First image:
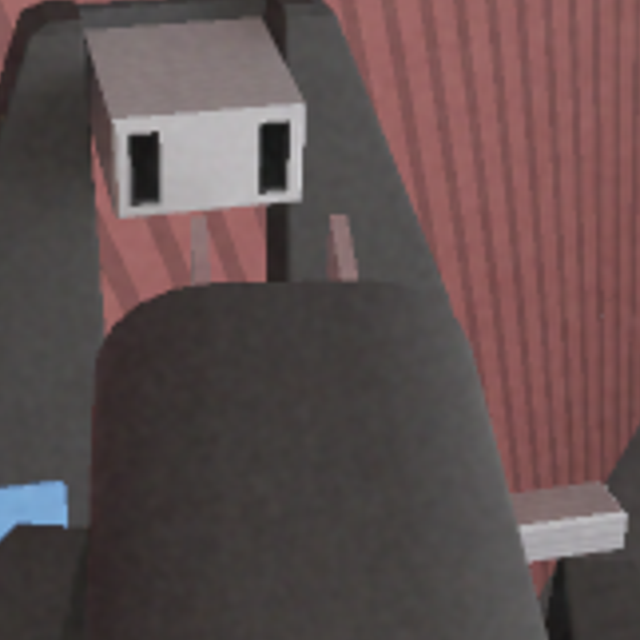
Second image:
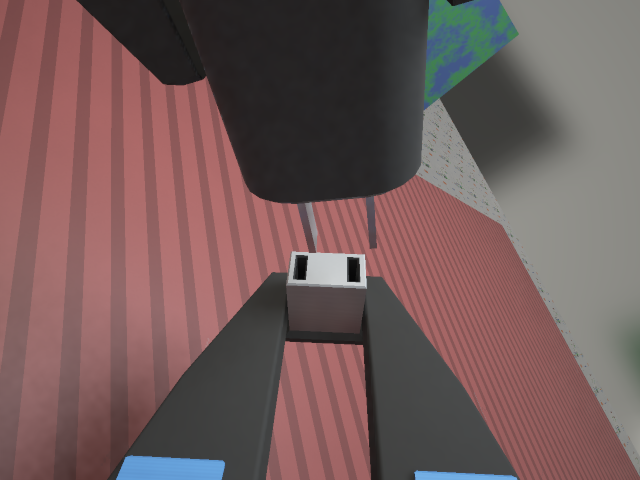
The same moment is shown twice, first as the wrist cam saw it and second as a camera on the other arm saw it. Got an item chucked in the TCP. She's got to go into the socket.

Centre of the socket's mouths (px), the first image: (209, 163)
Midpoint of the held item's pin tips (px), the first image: (267, 242)
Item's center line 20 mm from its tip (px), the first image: (283, 380)
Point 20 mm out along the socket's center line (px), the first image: (254, 278)
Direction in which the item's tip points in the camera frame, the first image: [-0.06, -0.67, 0.74]
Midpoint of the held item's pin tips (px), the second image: (342, 241)
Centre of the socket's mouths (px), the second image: (327, 268)
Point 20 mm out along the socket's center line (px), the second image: (329, 203)
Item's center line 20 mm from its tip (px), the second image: (331, 164)
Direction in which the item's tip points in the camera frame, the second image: [0.15, 0.69, 0.71]
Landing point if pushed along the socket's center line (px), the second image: (340, 275)
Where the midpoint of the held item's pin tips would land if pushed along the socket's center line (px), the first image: (241, 179)
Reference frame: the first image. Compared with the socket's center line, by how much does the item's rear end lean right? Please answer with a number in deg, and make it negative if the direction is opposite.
-9
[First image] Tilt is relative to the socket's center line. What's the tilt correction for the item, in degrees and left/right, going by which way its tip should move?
9° left
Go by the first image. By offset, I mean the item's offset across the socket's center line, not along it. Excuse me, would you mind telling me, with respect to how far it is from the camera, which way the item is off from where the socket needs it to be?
Too far from the camera
